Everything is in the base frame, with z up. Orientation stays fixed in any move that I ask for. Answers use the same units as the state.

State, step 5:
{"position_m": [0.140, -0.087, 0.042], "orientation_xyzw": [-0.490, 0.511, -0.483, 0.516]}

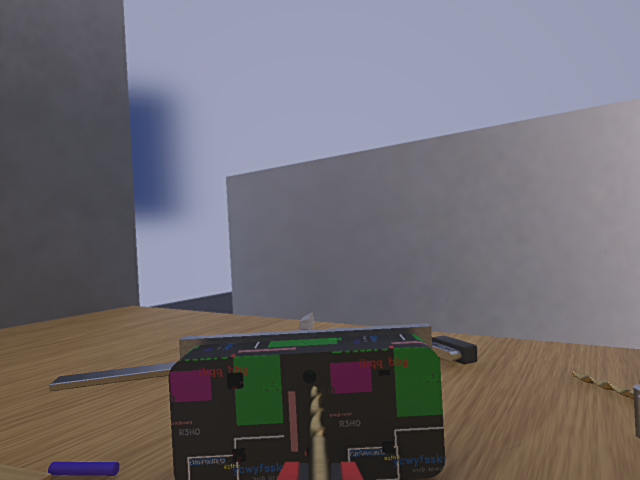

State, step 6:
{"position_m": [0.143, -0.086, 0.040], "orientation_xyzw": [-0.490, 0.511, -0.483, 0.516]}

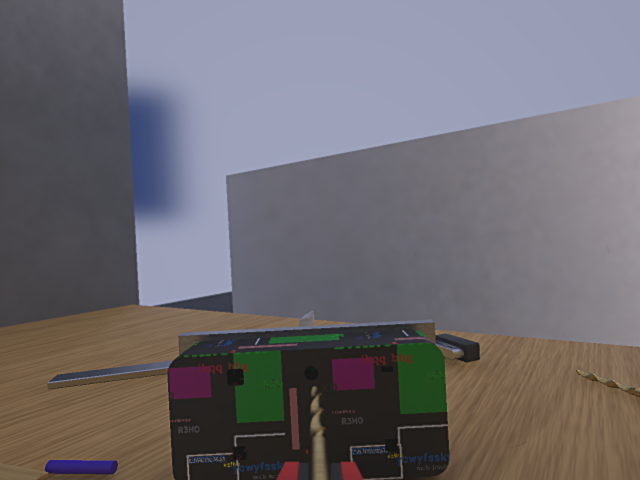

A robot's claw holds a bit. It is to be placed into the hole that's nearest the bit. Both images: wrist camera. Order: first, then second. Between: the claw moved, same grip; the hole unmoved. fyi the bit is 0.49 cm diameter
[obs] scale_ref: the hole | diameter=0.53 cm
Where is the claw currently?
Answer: [0.143, -0.086, 0.040]
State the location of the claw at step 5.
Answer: [0.140, -0.087, 0.042]
